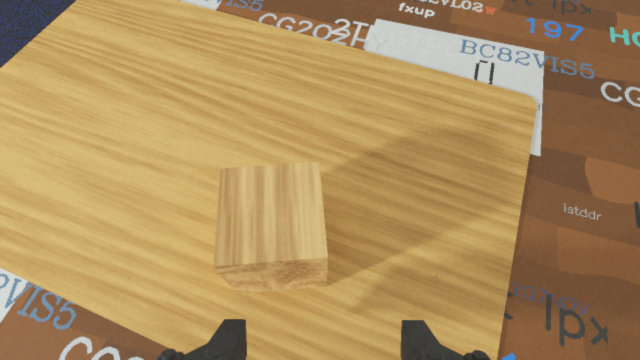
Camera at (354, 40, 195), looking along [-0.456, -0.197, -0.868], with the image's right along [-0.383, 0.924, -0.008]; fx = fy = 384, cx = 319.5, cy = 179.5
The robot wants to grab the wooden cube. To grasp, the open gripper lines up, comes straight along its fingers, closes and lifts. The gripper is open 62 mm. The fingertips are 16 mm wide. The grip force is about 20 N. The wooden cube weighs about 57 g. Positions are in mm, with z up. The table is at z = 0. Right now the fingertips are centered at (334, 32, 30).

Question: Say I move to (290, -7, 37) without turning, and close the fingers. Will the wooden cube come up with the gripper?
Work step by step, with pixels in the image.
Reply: Open fingertips: (214, 204) and (349, 204)
Their height above the table: 37 mm
Way in: clear.
The fingers overlap it by 19 mm from their tips.
Width at the pads: 46 mm
Once gripped, the pads press on it head-on.
Weight: about 57 g
Center of mass: (275, 230)
The pads can hold that.
Answer: Yes.

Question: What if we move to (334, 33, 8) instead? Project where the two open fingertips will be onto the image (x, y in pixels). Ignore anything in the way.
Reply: (257, 345) and (395, 346)

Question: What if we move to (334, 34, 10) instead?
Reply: (259, 346) and (398, 347)

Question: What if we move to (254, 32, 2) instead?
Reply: (322, 202) and (433, 203)
